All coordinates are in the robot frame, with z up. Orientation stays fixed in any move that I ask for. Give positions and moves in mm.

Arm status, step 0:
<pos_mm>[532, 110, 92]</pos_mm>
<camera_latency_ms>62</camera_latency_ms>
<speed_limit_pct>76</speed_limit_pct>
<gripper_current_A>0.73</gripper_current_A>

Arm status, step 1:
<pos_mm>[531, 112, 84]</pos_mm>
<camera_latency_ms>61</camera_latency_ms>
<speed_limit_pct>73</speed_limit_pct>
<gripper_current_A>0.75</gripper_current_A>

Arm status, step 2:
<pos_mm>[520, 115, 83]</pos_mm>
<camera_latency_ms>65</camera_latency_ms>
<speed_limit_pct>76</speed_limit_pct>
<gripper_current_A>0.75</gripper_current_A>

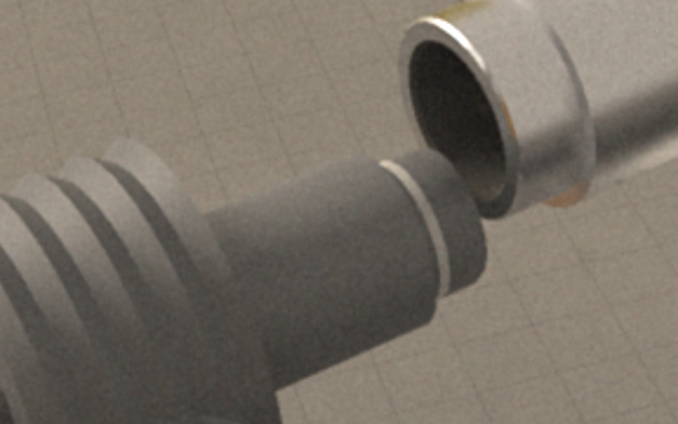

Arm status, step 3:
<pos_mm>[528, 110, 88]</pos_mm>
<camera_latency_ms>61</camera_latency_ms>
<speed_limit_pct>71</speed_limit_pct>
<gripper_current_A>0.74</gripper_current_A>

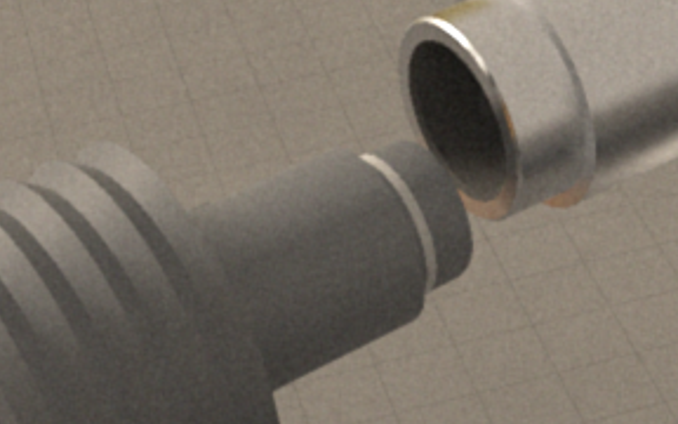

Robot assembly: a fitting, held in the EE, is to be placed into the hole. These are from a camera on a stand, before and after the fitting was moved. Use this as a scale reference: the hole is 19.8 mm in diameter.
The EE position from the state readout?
[528, 110, 88]

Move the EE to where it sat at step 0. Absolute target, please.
[532, 110, 92]
